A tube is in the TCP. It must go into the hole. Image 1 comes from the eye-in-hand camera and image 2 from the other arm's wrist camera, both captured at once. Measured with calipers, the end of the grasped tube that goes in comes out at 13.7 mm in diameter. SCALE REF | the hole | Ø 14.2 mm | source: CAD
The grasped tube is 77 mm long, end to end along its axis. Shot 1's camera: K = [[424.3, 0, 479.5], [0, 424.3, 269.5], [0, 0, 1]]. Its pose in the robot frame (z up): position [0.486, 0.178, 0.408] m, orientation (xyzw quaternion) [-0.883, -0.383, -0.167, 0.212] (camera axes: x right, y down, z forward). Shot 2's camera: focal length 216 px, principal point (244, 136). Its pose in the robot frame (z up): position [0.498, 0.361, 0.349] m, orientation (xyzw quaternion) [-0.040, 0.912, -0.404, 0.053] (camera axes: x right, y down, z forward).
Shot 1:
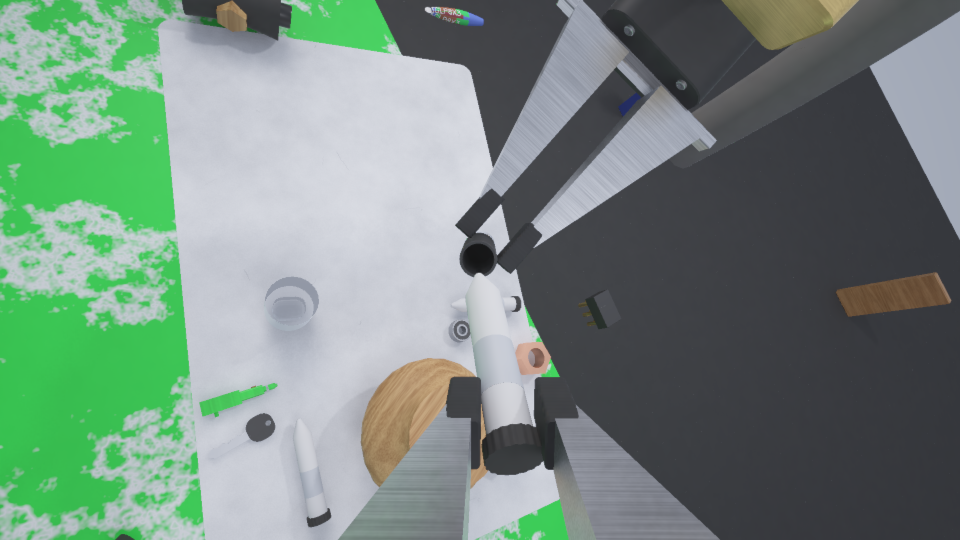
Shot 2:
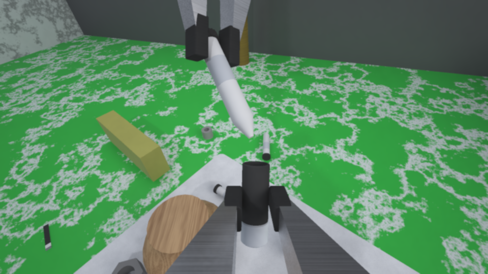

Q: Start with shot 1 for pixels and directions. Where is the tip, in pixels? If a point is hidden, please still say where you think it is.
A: (478, 276)
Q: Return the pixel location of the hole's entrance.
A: (478, 259)
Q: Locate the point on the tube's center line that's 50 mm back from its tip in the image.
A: (498, 377)
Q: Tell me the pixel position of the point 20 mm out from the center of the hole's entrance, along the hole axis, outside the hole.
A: (477, 267)
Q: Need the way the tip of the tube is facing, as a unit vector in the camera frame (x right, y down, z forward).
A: [-0.13, -0.63, 0.77]
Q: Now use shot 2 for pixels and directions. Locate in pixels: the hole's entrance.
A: (256, 163)
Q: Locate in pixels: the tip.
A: (251, 137)
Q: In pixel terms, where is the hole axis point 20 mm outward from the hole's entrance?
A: (256, 130)
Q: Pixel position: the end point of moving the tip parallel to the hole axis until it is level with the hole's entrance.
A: (250, 162)
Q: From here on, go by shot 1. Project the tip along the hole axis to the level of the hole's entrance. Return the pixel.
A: (479, 269)
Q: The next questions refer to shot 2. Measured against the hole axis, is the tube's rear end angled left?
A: yes
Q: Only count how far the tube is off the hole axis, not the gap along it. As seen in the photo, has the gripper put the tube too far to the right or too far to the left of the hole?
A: It has put it too far to the left.
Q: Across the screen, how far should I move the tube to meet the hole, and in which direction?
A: 3.4 mm to the right
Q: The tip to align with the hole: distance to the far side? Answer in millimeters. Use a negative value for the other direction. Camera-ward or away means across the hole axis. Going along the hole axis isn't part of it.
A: -2.8
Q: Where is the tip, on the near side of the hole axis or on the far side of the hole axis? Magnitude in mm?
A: far side, 2.8 mm
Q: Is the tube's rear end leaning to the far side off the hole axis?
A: yes
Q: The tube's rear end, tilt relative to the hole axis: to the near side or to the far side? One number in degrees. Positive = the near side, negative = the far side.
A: -15
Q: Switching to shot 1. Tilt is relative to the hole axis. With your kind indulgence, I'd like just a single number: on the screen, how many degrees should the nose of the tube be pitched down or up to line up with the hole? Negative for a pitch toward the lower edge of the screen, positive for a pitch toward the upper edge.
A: -28°
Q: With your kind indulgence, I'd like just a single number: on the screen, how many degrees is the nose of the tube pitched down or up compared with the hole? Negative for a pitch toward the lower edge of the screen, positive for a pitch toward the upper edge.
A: +28°
